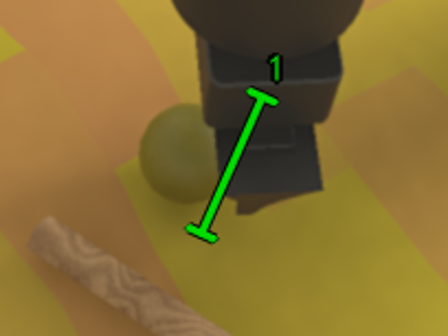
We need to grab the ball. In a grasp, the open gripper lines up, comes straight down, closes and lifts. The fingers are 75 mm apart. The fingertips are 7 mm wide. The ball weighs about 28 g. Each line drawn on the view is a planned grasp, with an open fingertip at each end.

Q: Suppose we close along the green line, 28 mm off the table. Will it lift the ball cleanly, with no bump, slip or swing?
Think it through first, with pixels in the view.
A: Open fingertips: [201, 233] and [262, 96]
Way in: clear.
The fingers overlap it by 8 mm from their tips.
They only catch its edge, so the first finger pushes it aside.
Answer: No.
